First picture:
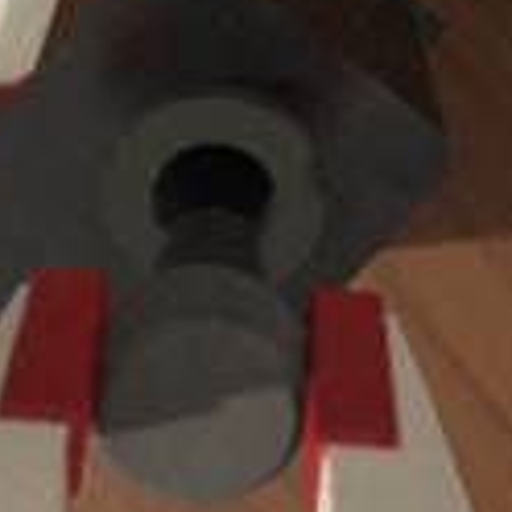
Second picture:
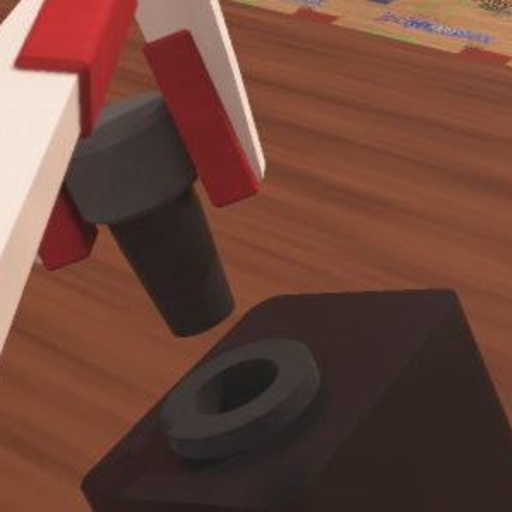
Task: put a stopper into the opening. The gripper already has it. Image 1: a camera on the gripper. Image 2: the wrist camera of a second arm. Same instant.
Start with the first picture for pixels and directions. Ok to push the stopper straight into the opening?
Yes. It's lined up and straight, so guide it straight in.
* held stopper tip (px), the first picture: (211, 251)
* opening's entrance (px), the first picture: (214, 201)
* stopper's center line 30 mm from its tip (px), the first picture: (198, 411)
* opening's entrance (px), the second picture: (235, 386)
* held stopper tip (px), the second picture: (203, 317)
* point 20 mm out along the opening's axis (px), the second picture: (178, 266)
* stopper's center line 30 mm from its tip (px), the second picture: (115, 128)
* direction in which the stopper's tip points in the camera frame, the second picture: [0.36, 0.89, 0.26]
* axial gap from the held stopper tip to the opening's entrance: 11.5 mm
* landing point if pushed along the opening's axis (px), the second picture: (235, 385)
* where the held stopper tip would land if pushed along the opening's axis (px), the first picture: (214, 203)
